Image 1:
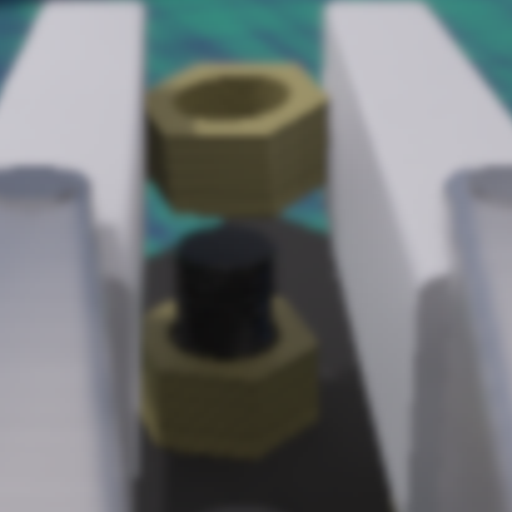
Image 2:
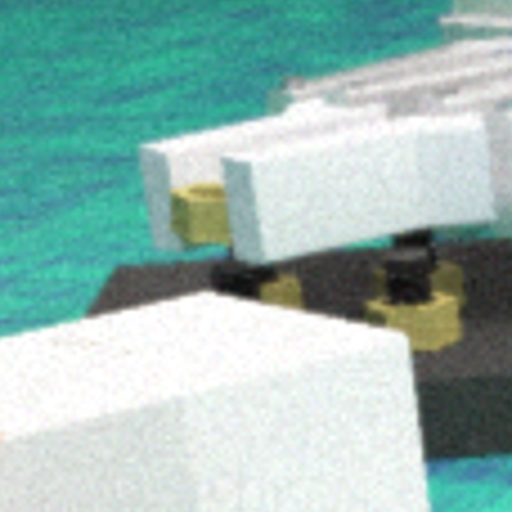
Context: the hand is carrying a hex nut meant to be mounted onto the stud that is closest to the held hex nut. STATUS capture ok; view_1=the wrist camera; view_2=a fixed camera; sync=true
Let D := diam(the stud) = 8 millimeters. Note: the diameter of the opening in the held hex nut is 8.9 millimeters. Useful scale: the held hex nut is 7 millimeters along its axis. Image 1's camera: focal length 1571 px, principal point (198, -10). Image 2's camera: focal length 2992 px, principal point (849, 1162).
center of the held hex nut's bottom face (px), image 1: (239, 179)
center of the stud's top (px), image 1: (225, 244)
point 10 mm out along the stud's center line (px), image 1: (226, 120)
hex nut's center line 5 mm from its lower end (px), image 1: (234, 119)
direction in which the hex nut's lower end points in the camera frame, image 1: [0.09, 0.94, 0.33]
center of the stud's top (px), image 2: (233, 266)
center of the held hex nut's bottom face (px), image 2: (219, 235)
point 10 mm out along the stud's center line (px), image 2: (223, 201)
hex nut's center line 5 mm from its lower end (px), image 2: (217, 203)
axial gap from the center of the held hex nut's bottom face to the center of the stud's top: 4.9 mm
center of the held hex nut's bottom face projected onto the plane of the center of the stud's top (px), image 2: (224, 267)
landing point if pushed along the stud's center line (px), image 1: (238, 238)

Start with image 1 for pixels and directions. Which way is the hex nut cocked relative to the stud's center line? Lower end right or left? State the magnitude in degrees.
right, 5°

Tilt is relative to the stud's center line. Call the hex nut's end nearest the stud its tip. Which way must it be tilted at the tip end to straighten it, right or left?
left

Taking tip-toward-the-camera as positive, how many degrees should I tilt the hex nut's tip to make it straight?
3 degrees

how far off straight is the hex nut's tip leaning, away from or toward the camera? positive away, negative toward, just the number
+3°

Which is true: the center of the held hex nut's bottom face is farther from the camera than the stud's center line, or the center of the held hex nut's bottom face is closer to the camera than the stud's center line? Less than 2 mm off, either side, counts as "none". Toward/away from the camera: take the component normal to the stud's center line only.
none
